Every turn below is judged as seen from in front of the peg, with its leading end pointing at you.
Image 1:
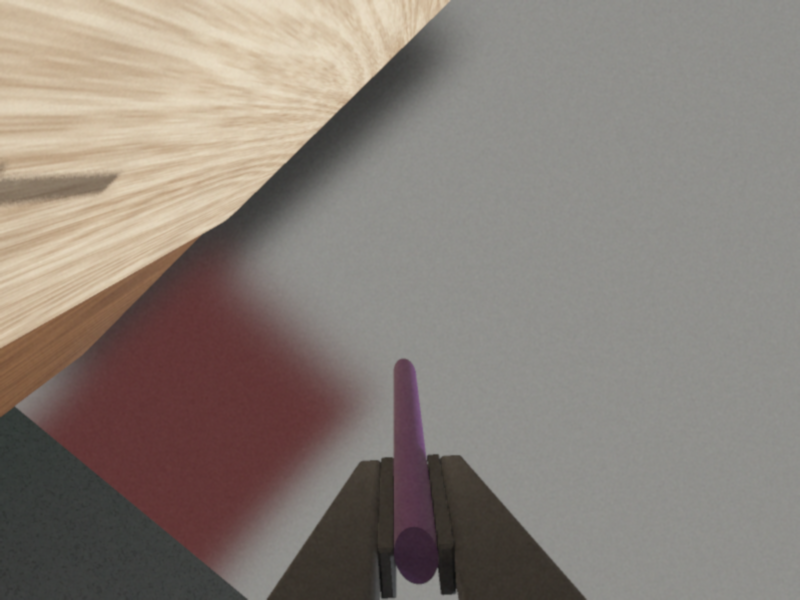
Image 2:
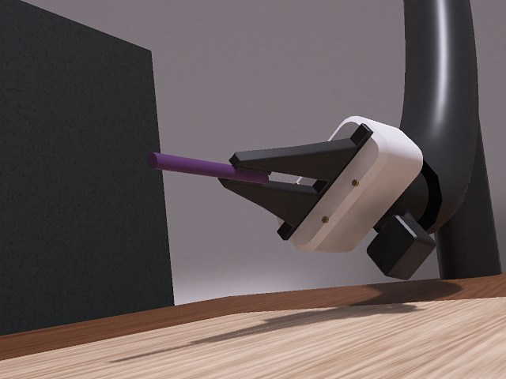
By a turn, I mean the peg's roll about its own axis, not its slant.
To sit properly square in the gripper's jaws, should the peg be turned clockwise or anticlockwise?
Anticlockwise
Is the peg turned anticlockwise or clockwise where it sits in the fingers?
Clockwise
